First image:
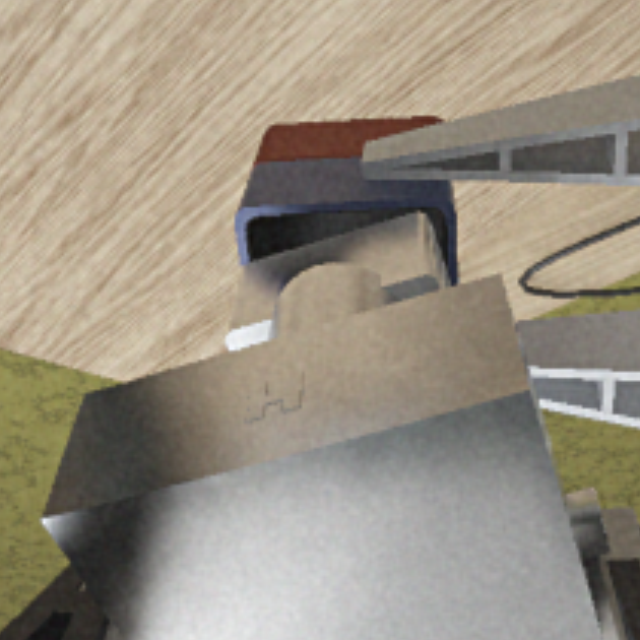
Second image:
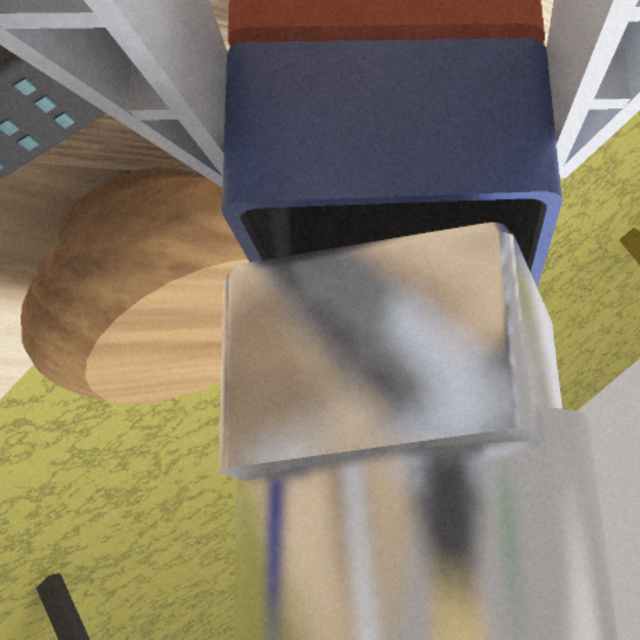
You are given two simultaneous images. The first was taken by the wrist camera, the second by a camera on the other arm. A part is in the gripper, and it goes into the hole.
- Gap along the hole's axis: 4 mm
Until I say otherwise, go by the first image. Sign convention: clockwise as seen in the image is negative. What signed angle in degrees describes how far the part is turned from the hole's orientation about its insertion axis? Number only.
14
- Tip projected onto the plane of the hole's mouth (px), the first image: [362, 300]
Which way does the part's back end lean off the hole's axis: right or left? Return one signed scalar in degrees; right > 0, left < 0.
2
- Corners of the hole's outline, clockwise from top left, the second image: [241, 210], [544, 199], [520, 297], [291, 308]
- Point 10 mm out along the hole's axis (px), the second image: [406, 352]
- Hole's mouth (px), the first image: [351, 300]
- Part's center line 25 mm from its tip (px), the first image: [362, 422]
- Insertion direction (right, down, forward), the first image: [-0.03, -0.50, 0.86]
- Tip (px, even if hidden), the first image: [361, 315]
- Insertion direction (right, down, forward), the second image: [-0.08, -0.94, 0.33]
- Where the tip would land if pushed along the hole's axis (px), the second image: [403, 255]
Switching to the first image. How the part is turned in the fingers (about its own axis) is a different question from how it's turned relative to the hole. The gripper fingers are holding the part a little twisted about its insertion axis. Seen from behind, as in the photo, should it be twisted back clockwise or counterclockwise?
Clockwise
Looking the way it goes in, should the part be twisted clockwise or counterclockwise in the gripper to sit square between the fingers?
It should be twisted clockwise in the gripper.
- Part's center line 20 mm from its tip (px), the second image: [416, 490]
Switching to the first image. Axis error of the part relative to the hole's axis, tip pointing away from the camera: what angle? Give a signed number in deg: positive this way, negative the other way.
-1
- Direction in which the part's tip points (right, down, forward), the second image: [-0.10, -0.93, 0.36]
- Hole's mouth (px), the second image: [402, 260]
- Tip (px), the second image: [405, 292]
